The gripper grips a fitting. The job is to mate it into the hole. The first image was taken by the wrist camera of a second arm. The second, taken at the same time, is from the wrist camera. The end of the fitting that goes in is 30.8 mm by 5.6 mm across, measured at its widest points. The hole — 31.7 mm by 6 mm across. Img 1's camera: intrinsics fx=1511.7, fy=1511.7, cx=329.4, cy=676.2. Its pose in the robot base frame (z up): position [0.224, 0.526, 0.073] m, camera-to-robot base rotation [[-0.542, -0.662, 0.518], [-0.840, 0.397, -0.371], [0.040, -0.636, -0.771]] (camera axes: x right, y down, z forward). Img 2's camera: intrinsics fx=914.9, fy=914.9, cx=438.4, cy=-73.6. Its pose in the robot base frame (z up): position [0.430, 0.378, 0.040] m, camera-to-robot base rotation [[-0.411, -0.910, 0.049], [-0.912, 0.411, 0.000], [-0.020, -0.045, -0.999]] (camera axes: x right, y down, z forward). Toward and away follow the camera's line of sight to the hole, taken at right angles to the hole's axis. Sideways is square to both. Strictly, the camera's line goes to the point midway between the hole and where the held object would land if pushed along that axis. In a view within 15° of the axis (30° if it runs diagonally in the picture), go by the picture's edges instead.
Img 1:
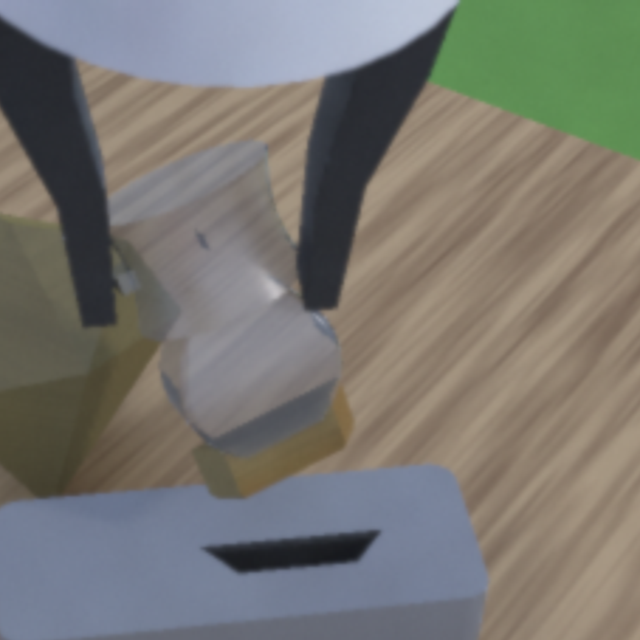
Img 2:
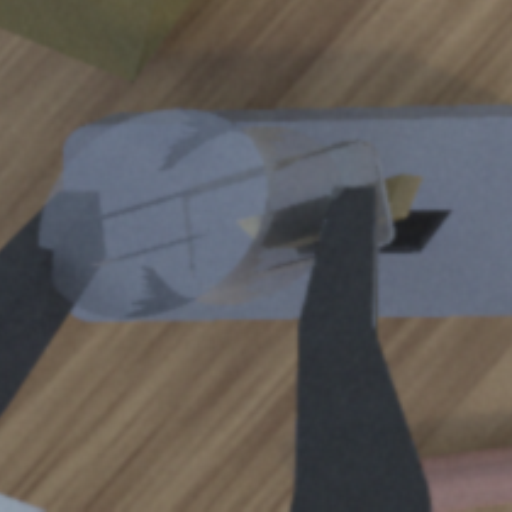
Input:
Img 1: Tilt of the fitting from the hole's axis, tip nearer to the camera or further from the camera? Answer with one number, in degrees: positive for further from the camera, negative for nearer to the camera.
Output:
-13
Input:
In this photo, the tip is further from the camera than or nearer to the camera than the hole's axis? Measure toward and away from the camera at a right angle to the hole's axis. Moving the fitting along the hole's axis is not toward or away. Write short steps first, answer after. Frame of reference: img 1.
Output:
Img 1: tip at [290, 468], hole at [295, 552]
Img 2: tip at [348, 216], hole at [359, 232]
Let g be the gap along the axis, d the offset away from img 1's camera, and s the offset to the right in img 1
s ≈ -1.4 mm
In img 1 it looks 15.6 mm out along the axis: 0.7 g + 0.72 d = 15.6
In img 2 it looks -1.8 mm out along the axis: 0.29 g - 0.94 d - 0.19 s = -1.8
Solving: g = 15.2 mm, d = 6.9 mm
So: Further
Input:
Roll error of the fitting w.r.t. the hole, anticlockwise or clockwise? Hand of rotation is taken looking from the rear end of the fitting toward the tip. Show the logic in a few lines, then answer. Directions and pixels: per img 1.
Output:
Across its tip, its midline runs from [224, 501] to [355, 435]
Matched to the hole, that would run from [220, 493] to [360, 443]
So it's rolled about 15° anticlockwise
So: Anticlockwise
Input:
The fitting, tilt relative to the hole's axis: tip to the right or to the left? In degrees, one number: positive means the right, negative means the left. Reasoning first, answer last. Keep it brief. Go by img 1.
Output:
Tip at [290, 468]
50 mm back along its center line: [194, 218]
If it were straight, that would be at [296, 237]
The difference has a component of 105.1 px to the left
At about 6.13 px/mm, that's 105.1 / 6.13 = 17.1 mm
Its rear end leans asin(17.1 / 50) = 20° that way, so its tip points to the right
So: +20
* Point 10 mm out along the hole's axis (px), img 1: [296, 515]
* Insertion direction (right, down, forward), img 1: [-0.04, 0.64, 0.77]
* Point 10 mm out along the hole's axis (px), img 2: [353, 248]
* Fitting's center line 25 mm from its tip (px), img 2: [278, 214]
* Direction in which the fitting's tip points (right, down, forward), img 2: [0.33, 0.30, 0.90]
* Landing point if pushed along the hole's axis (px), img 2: [358, 194]
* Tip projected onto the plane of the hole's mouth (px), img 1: [288, 527]
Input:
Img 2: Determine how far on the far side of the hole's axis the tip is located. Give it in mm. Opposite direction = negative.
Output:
-6.4
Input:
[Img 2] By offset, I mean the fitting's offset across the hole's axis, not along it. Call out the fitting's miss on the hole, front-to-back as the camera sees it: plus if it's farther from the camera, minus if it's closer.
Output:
-6.4 mm
